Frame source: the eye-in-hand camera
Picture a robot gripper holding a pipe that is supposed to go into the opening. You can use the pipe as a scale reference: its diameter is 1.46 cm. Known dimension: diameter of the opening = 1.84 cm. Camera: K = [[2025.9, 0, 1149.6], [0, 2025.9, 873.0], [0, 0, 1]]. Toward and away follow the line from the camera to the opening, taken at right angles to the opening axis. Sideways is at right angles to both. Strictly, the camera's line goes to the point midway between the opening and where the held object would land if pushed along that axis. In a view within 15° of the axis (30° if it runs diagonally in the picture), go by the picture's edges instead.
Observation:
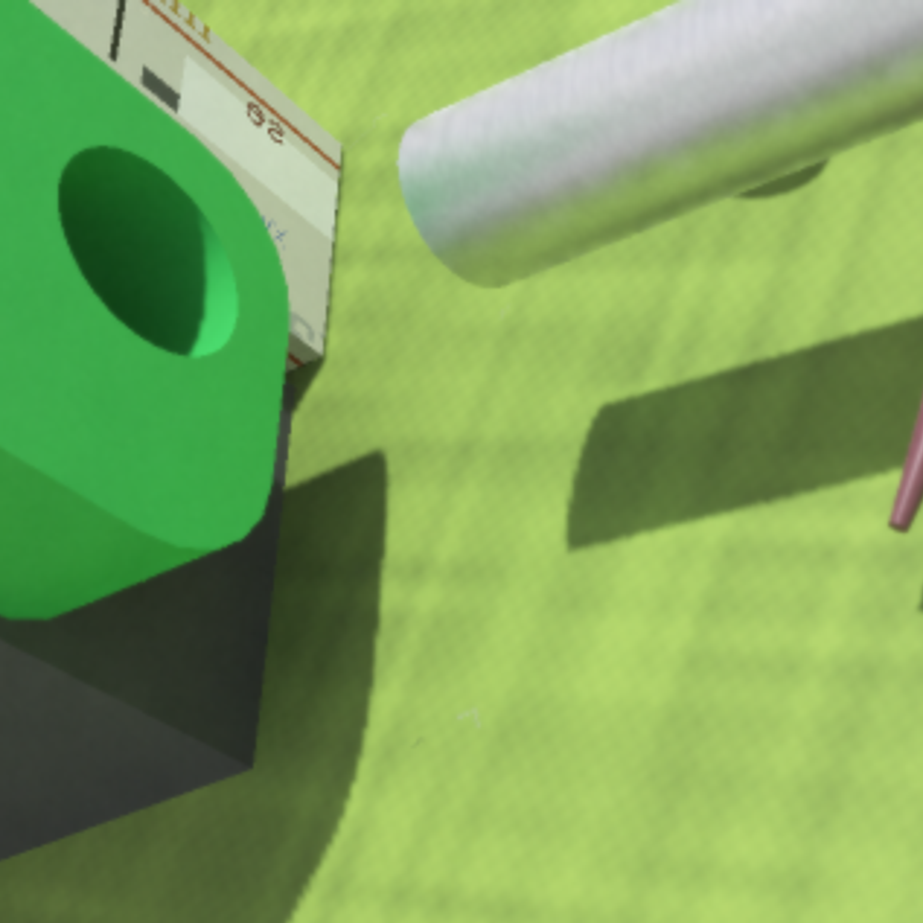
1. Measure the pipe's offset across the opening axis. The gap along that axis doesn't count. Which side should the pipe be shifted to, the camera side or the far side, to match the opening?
The camera side, 5.2 mm.

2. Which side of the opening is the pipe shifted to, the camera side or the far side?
The far side, 5.2 mm.

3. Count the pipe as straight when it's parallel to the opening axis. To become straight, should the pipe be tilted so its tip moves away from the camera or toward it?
It should be tilted so its tip moves toward the camera.

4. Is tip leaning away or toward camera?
away

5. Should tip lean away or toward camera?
toward

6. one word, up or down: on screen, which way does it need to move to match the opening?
up

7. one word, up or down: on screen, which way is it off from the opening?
down

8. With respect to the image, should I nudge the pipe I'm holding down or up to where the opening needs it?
up
